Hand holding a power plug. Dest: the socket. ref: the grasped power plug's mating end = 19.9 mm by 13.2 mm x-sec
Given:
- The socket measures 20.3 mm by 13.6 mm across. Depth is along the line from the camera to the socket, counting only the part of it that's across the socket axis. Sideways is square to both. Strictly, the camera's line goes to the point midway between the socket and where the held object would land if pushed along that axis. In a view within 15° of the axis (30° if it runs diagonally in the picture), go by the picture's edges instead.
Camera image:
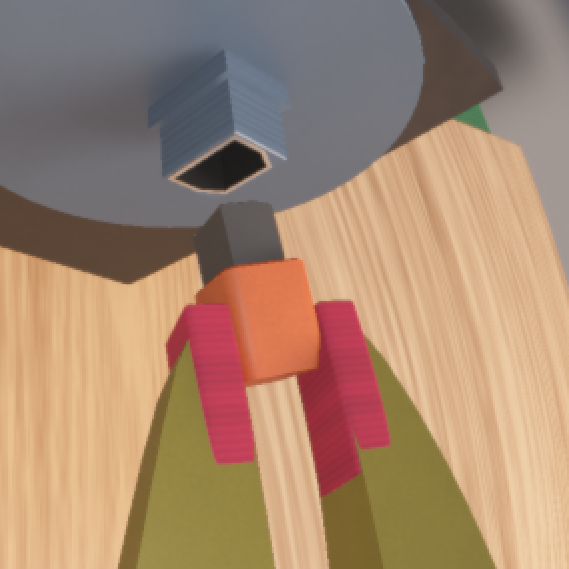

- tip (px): (232, 217)
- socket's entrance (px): (224, 169)
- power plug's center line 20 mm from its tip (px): (252, 306)
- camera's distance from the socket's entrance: 15.3 cm
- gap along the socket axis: 12.3 mm
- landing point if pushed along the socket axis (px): (228, 169)
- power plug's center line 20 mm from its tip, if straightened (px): (238, 304)

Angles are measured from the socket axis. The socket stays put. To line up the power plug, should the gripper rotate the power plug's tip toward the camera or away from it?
Rotate the tip 10° away from the camera.

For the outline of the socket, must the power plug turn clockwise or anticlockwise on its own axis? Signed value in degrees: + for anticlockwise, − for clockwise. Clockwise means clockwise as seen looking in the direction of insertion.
-27

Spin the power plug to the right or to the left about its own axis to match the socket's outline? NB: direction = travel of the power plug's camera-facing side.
right

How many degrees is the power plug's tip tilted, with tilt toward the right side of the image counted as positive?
-9°

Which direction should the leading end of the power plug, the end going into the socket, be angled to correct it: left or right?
right
